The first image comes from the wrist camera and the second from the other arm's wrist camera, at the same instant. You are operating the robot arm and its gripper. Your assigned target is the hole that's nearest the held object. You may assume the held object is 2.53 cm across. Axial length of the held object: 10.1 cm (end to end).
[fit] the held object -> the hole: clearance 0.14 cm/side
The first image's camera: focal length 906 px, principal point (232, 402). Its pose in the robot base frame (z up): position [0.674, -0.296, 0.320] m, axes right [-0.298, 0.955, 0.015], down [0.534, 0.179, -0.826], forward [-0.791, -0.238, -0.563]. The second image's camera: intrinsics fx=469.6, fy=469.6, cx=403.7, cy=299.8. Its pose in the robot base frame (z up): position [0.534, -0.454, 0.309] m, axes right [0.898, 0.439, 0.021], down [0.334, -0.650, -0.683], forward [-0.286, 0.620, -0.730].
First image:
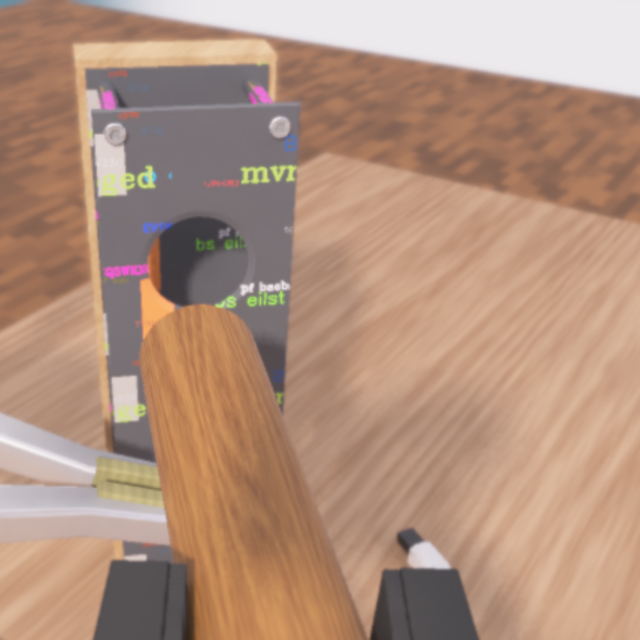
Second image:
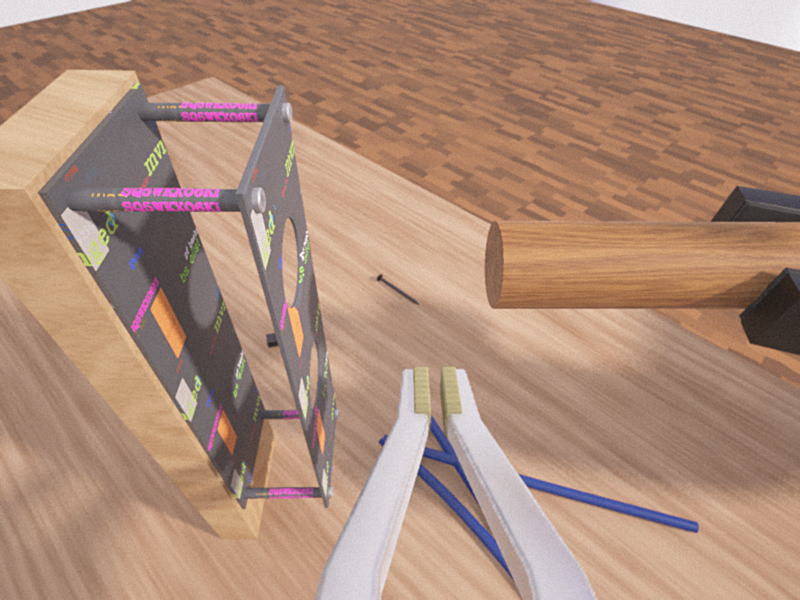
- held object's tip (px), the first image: (197, 356)
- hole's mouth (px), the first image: (198, 265)
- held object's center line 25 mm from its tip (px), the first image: (215, 422)
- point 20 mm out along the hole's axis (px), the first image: (209, 299)
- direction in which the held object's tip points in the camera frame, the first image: [-0.17, -0.56, 0.81]
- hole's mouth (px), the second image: (294, 263)
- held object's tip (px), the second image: (493, 265)
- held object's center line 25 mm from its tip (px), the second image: (578, 265)
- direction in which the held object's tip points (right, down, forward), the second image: [-1.00, 0.00, -0.03]
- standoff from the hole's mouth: 60 mm
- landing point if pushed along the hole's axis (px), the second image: (286, 264)
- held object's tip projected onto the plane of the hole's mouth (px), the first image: (166, 242)

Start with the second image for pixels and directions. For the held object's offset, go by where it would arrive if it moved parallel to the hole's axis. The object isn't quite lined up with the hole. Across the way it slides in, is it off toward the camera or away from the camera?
toward

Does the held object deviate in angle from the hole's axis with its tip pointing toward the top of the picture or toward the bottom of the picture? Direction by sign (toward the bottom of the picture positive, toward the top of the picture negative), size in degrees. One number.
0
